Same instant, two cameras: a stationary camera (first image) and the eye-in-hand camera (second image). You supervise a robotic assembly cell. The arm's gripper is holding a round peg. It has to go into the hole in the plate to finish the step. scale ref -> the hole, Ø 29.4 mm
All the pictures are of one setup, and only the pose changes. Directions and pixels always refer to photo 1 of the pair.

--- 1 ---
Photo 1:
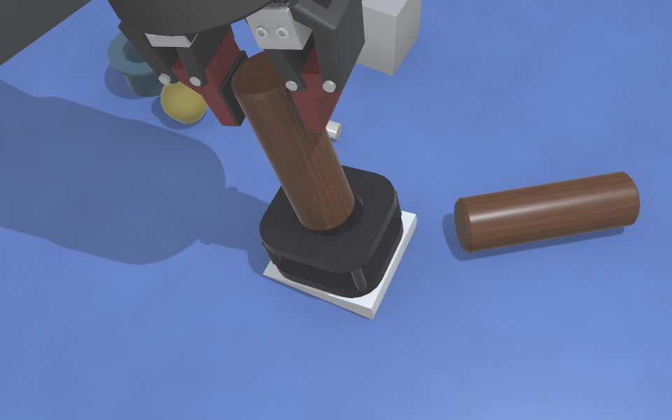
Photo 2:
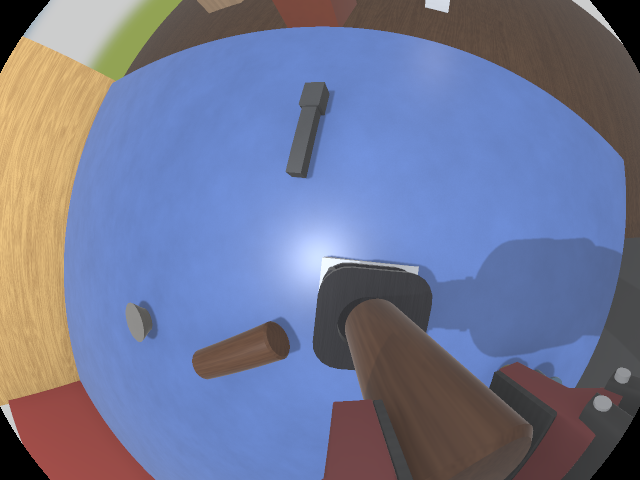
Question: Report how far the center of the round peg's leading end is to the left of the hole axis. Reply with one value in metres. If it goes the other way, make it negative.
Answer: 0.0028
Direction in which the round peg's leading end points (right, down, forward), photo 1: [0.27, 0.60, 0.75]
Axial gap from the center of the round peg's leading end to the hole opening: 0.0022 m

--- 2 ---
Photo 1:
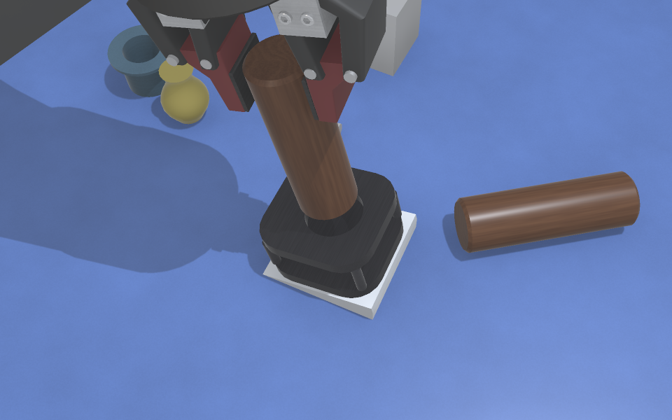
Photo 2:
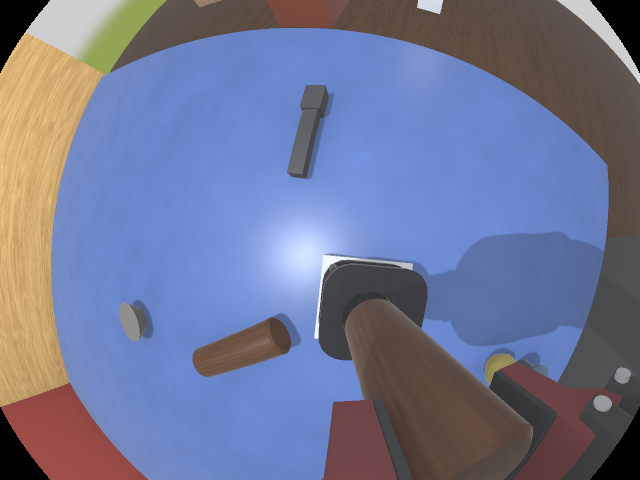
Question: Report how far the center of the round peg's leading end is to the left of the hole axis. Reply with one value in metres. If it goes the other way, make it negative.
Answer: 0.0000
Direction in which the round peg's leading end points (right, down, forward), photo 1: [0.21, 0.58, 0.79]
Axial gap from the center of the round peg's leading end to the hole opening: 0.0117 m
